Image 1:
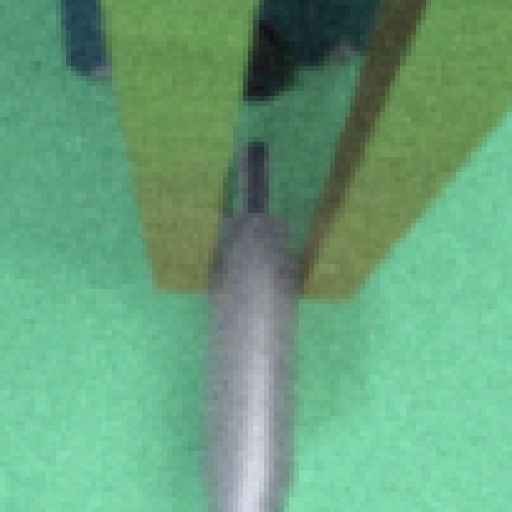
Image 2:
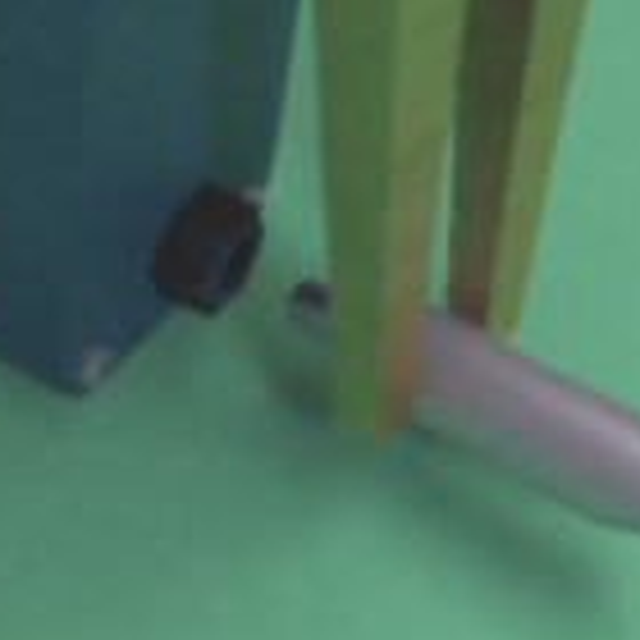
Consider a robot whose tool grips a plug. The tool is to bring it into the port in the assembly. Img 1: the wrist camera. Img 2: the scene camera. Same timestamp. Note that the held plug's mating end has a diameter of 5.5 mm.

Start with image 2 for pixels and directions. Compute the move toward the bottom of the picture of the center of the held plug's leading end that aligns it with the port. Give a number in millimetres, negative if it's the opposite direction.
0

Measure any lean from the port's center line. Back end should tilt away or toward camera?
away

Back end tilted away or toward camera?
toward

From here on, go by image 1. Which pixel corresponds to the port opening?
(246, 89)

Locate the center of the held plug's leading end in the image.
(256, 148)

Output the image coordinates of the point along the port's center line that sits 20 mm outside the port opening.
(266, 245)

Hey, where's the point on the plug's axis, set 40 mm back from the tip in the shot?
(246, 471)

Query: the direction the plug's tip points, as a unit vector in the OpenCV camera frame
[0.06, -0.96, 0.27]

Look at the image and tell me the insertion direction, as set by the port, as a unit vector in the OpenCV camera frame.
[-0.10, -0.98, 0.15]

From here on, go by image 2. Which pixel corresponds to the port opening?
(235, 264)

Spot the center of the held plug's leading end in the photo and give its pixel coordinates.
(299, 297)

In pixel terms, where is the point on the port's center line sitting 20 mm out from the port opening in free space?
(403, 348)

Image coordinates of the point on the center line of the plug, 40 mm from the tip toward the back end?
(625, 472)

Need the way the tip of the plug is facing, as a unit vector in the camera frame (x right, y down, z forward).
[-0.69, -0.49, 0.54]

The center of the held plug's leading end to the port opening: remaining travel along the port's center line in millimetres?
8 mm

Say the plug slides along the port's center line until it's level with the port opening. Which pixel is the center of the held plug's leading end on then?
(237, 266)

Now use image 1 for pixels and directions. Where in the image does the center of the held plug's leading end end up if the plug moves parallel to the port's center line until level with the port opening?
(248, 91)
